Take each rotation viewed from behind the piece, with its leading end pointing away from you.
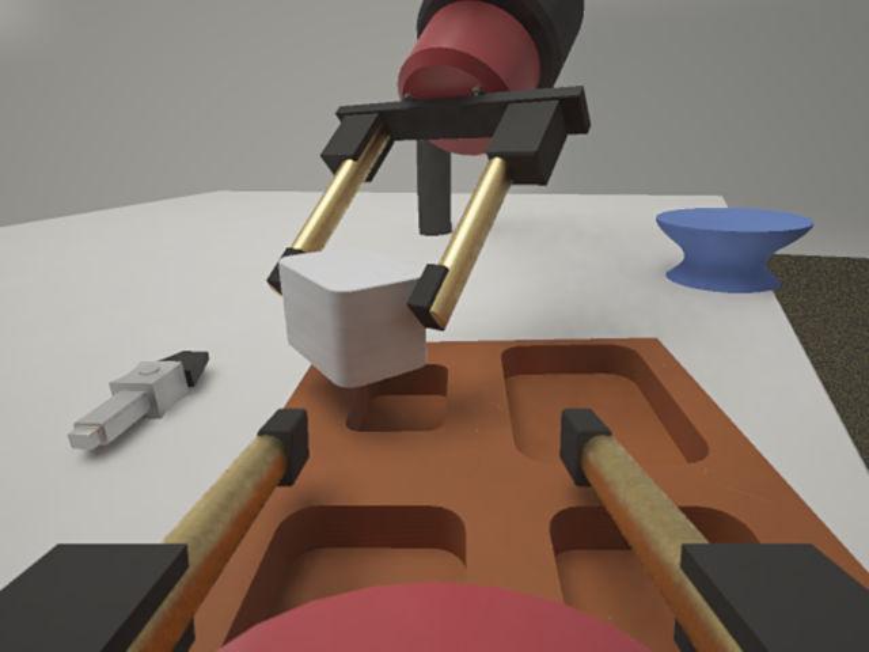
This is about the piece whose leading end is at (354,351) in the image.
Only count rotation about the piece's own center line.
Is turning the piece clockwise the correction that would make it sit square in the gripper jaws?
No

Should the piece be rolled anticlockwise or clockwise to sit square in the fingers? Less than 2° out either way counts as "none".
Anticlockwise
